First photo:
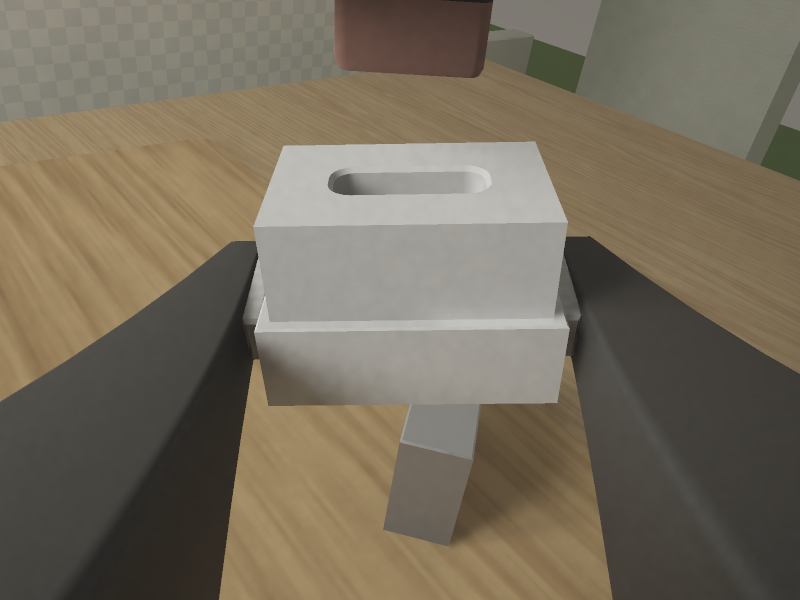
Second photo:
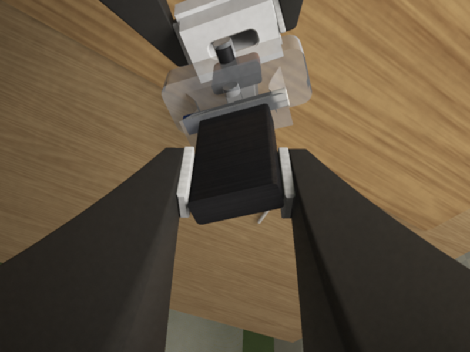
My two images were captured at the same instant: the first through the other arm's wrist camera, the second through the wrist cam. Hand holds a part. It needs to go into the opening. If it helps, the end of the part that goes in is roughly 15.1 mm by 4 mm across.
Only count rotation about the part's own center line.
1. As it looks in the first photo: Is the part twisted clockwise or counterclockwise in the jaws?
Counterclockwise
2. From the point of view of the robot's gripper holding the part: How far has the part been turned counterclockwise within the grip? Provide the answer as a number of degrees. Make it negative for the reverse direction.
17.7
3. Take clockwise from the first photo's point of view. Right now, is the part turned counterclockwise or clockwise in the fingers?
Counterclockwise
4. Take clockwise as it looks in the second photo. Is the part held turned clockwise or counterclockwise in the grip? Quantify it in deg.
Counterclockwise, 17.7°
